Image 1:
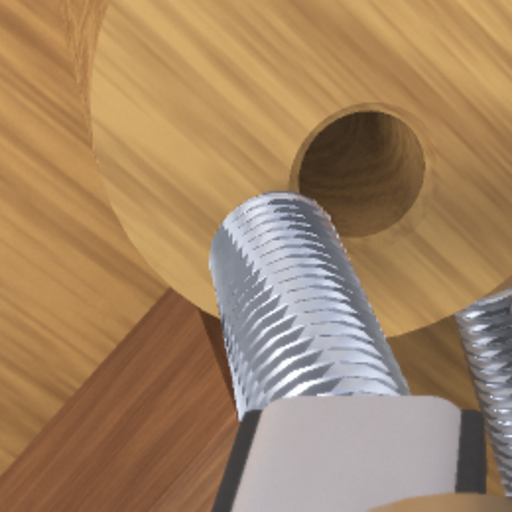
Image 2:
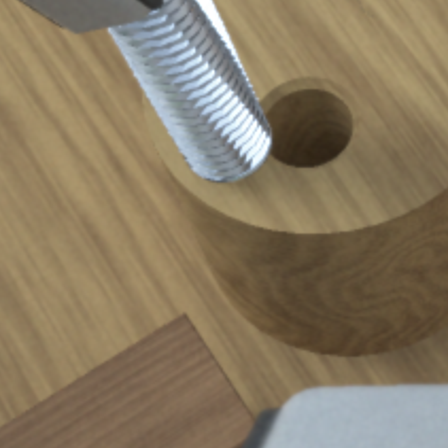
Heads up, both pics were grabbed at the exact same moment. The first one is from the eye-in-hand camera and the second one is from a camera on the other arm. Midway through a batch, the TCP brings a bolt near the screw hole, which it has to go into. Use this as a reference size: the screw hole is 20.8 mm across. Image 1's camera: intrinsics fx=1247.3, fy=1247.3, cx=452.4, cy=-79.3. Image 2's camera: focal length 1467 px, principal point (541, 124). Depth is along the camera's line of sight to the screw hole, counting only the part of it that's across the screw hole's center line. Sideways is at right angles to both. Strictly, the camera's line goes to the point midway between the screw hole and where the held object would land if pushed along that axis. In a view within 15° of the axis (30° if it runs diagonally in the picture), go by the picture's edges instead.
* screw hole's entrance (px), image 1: (366, 178)
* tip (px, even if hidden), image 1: (273, 250)
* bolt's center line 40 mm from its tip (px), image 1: (317, 386)
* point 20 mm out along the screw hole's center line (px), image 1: (407, 227)
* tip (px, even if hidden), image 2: (230, 146)
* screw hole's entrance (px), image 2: (306, 123)
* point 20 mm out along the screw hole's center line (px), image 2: (293, 75)
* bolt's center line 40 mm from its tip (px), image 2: (176, 46)
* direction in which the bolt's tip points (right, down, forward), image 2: [0.08, 0.51, 0.85]
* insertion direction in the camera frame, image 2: [0.00, 0.51, 0.86]
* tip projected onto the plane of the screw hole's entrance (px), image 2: (231, 148)
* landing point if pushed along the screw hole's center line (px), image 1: (272, 247)

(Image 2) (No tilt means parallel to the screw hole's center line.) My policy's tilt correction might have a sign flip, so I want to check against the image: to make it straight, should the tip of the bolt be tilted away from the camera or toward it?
The tip should be tilted away from the camera.

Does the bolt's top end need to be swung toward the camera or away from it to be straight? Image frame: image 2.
The top end needs to be swung toward the camera.

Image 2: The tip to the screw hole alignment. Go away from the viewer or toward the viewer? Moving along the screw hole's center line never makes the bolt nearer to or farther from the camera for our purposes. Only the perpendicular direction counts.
away

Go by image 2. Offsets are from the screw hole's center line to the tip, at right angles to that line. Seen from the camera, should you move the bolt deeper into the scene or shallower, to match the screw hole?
Deeper

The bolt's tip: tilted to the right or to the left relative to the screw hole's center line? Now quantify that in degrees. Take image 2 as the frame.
right, 4.6 degrees

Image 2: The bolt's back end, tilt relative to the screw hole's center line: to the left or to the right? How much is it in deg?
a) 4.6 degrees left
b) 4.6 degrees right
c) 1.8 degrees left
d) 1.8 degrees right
a

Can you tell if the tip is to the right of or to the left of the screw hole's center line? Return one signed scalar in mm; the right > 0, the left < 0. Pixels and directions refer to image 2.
-18

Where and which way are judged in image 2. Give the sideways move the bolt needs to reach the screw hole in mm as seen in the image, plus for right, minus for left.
+18 mm

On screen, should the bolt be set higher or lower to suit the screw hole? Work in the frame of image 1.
higher
